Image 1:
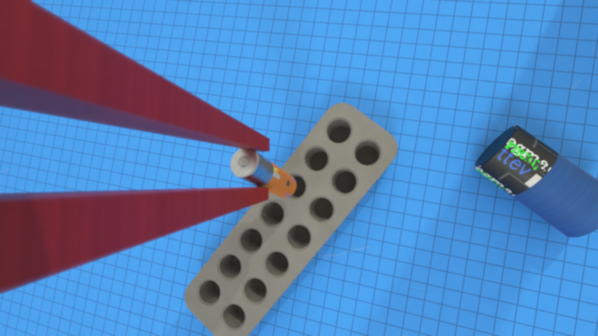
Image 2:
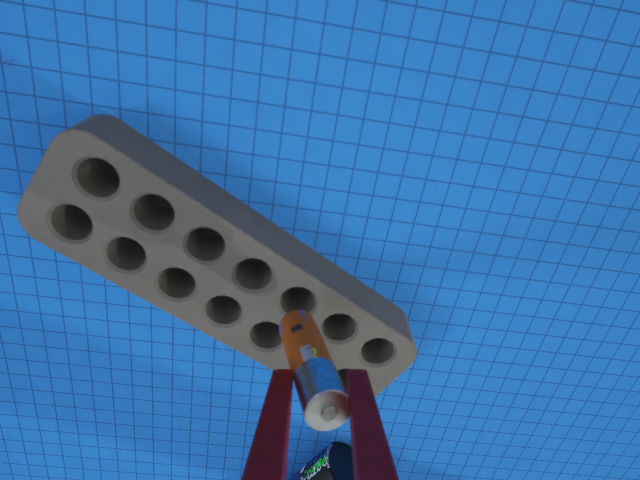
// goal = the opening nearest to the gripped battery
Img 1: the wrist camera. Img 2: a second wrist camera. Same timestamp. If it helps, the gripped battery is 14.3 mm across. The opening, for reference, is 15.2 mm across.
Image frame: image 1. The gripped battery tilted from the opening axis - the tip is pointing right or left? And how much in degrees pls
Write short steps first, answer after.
Tip at (285, 186)
50 mm back along its center line: (243, 162)
If it were straight, that would be at (256, 185)
The difference has a component of 14.7 px left
At about 2.14 px/mm, that's 14.7 / 2.14 = 6.9 mm
Its tail end leans asin(6.9 / 50) = 8° that way, so its tip points right
Final answer: 8° right

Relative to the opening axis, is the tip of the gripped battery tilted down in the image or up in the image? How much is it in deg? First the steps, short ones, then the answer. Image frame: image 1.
Tip at (285, 186)
50 mm back along its center line: (243, 162)
If it were straight, that would be at (256, 185)
The difference has a component of 23.5 px up in the image
At about 2.26 px/mm, that's 23.5 / 2.26 = 10.4 mm
Its tail end leans asin(10.4 / 50) = 12° that way, so its tip points down in the image
Final answer: 12° down

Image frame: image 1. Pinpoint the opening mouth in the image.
(293, 186)

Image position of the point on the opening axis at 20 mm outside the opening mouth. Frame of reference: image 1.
(286, 186)

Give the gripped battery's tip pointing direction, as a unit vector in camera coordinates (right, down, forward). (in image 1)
[0.33, 0.27, 0.90]

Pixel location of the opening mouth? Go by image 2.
(297, 303)

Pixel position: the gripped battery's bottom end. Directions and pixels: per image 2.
(296, 325)

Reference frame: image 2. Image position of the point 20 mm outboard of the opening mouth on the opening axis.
(296, 334)

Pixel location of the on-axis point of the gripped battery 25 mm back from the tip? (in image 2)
(310, 362)

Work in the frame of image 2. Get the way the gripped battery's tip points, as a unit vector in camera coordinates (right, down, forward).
[-0.23, -0.32, 0.92]

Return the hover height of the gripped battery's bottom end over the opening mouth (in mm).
16.6

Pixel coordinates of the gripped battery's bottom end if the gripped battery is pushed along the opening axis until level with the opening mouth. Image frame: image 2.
(297, 300)

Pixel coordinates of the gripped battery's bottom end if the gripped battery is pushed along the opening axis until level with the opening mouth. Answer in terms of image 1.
(291, 186)

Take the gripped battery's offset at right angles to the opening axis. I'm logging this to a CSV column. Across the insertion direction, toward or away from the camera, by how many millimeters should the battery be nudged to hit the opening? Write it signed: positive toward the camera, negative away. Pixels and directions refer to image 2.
-1.3

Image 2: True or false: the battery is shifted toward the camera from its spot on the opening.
True
